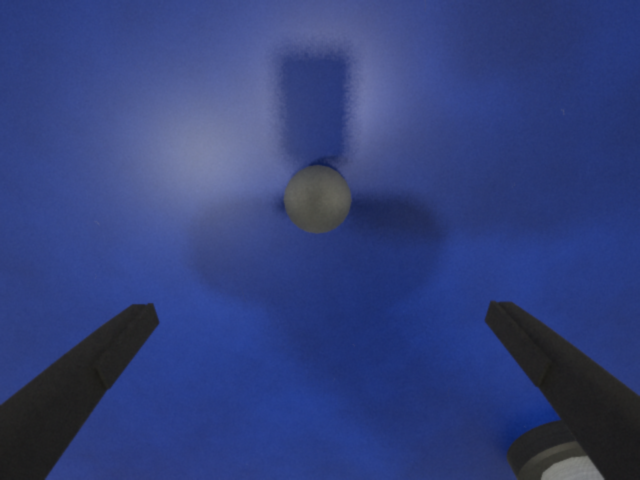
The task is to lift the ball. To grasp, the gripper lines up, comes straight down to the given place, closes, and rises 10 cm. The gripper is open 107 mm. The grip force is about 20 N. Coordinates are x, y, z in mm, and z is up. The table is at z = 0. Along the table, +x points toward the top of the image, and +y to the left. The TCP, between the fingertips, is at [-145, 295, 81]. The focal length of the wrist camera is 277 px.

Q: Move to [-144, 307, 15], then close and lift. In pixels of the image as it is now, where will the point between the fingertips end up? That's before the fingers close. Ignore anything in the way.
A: [298, 230]

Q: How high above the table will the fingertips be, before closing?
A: 15 mm

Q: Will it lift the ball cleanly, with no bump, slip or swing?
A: No.
